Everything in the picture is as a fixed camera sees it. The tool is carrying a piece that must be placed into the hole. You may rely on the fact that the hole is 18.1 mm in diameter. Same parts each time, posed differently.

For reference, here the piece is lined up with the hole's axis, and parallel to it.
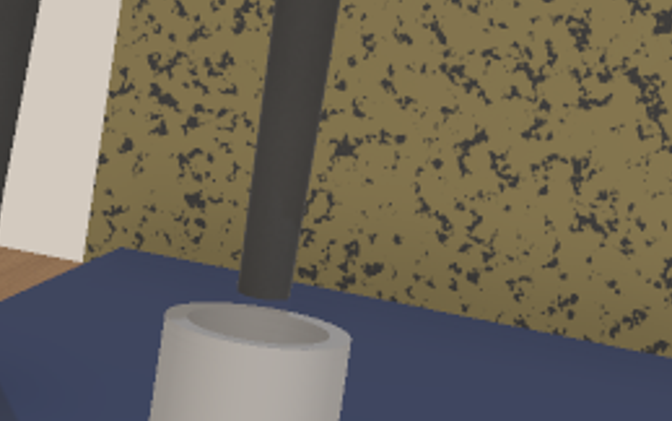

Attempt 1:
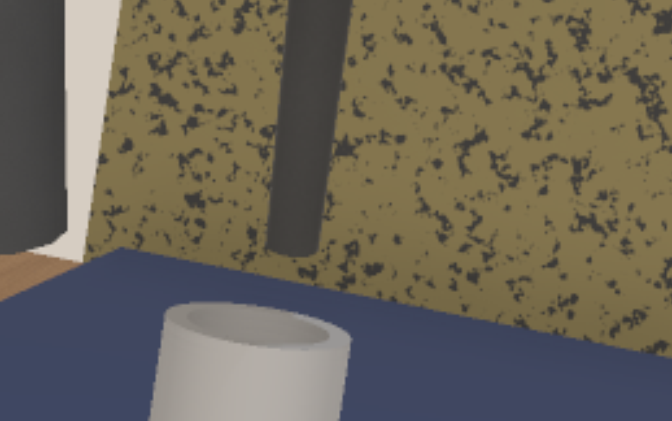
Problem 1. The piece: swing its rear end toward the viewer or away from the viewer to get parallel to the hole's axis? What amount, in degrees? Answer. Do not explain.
11° away

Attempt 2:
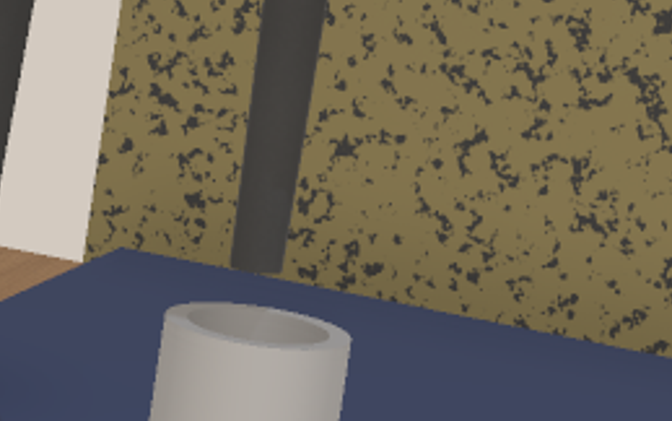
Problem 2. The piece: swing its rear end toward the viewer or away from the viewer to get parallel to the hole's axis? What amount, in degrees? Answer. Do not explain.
0°

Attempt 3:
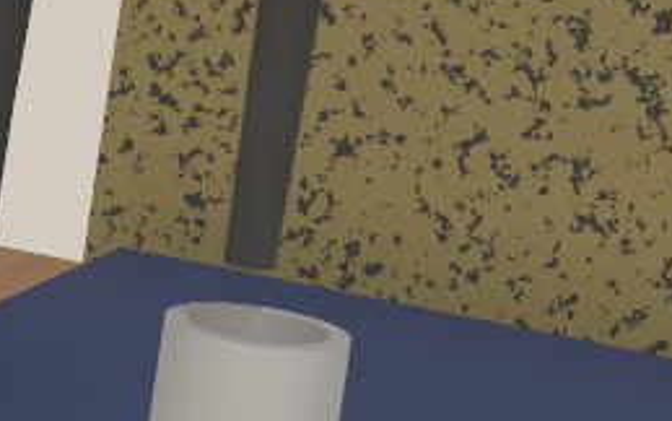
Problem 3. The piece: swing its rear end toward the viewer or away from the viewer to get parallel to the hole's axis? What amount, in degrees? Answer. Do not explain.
0°

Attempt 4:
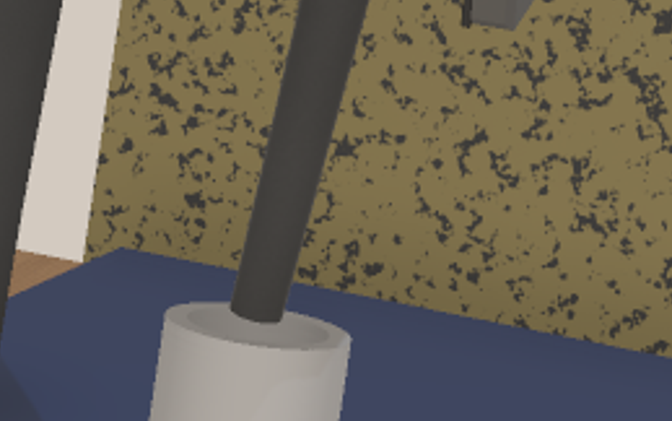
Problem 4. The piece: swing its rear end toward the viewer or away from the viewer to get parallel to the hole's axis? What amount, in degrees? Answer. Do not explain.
7° away

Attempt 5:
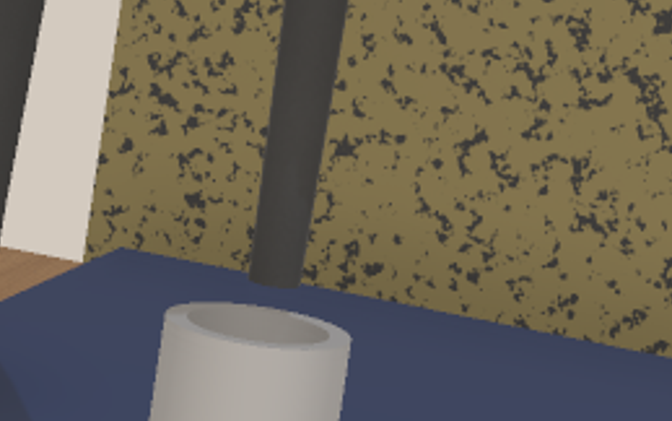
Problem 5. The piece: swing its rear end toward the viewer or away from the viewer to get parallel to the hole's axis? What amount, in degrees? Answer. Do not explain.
0°
